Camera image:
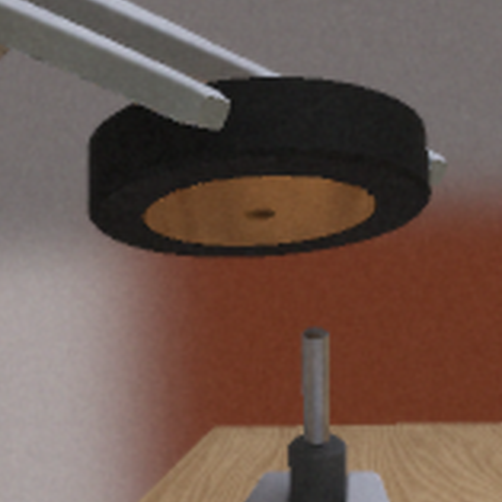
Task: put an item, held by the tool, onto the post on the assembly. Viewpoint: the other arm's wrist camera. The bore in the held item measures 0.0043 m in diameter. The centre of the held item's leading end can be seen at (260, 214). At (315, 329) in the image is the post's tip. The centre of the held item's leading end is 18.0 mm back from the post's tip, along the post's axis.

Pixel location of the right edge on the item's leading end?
(430, 206)
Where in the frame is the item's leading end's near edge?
(249, 155)
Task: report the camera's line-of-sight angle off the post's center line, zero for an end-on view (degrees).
71
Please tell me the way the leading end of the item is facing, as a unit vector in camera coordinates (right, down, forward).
[0.07, 0.99, -0.08]
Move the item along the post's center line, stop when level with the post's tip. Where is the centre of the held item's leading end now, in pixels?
(263, 343)
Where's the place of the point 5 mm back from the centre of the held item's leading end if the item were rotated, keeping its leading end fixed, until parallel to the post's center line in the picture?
(259, 177)
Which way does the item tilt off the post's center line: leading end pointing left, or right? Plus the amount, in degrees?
2 deg right
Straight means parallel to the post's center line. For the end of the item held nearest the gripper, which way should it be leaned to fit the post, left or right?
right
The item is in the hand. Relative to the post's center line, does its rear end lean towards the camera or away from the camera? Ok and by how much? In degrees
30 deg away
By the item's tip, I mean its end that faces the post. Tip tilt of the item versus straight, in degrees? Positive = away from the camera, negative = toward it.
-30°
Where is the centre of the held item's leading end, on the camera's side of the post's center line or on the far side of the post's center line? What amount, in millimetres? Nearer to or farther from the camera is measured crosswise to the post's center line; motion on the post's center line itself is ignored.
5.3 mm to the camera's side
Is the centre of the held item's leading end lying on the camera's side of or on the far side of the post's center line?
camera's side
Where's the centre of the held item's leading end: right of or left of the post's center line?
left
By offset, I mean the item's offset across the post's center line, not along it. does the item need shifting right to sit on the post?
yes
